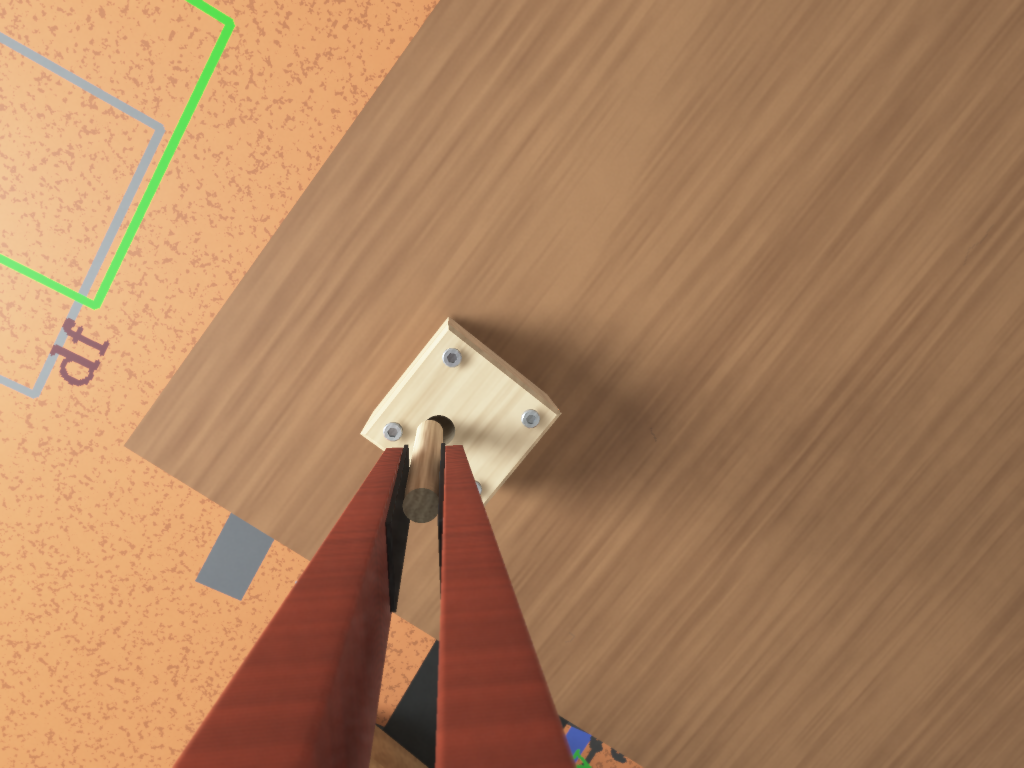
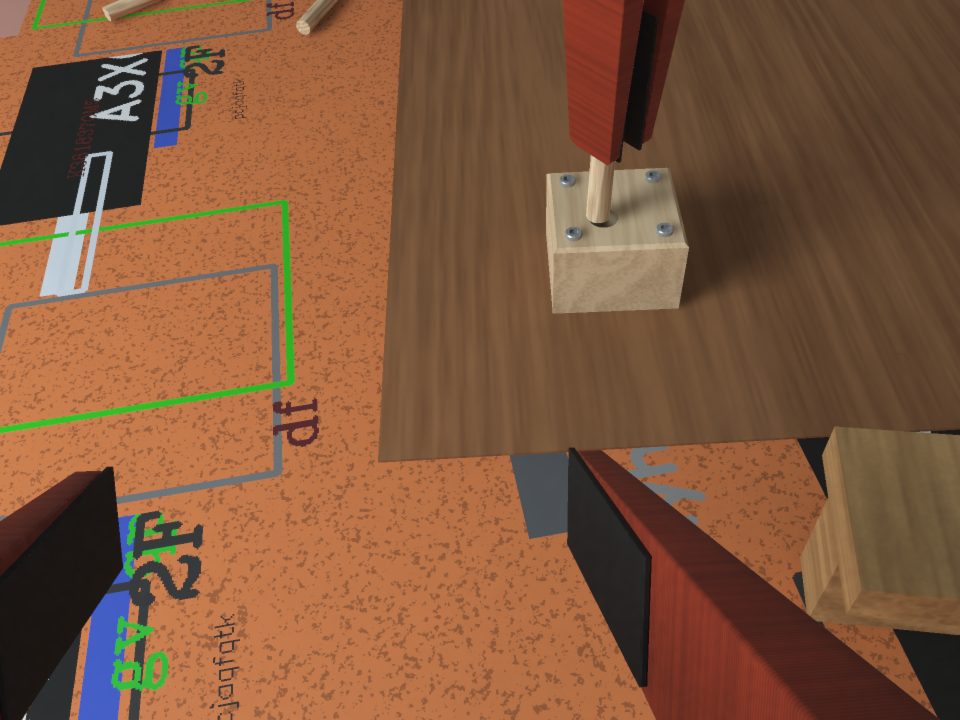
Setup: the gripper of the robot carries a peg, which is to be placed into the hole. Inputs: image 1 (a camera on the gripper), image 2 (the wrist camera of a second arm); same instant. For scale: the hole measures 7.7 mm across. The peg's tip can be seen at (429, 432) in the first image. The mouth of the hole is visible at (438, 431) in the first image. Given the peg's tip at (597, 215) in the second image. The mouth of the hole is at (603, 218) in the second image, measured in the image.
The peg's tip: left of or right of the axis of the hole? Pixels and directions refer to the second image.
left

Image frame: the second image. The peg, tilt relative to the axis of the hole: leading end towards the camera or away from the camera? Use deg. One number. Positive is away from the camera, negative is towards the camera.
1

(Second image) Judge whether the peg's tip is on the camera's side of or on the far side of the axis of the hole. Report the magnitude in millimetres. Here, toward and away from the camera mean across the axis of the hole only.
camera's side, 1.3 mm

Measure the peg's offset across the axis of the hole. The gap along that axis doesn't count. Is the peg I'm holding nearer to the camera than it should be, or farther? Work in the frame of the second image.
It's nearer than it should be.

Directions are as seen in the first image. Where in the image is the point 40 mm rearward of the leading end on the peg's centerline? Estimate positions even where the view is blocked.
(421, 504)

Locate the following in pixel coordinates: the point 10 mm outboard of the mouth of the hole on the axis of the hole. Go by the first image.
(437, 443)

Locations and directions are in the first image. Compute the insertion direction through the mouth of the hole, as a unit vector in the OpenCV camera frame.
[-0.10, -0.18, 0.98]

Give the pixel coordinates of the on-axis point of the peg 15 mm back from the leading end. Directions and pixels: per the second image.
(602, 169)

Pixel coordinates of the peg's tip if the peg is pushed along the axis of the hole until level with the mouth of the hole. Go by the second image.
(597, 221)

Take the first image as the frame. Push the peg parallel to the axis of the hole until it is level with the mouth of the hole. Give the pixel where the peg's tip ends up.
(430, 430)
